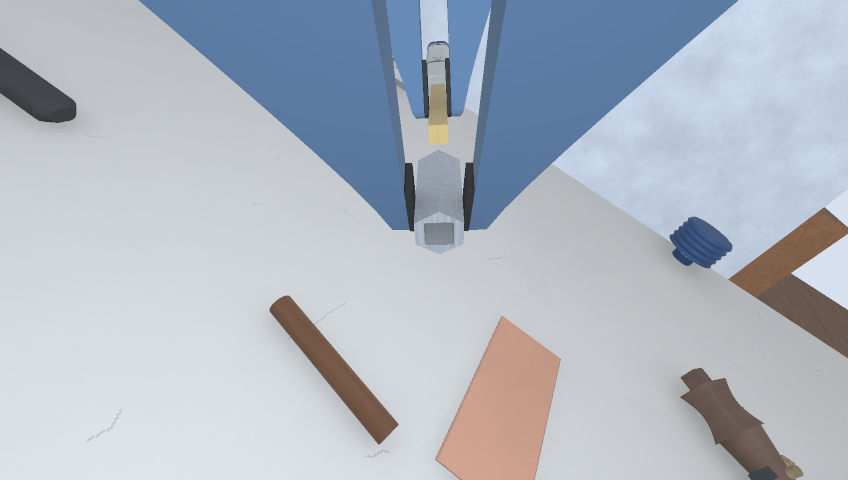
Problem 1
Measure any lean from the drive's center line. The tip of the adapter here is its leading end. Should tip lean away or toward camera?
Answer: away

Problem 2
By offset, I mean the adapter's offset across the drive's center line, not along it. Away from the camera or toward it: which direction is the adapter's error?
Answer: Away from the camera.

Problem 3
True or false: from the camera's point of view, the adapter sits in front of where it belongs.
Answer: False

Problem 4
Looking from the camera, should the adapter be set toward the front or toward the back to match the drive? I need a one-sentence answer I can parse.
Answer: It should be set toward the front.
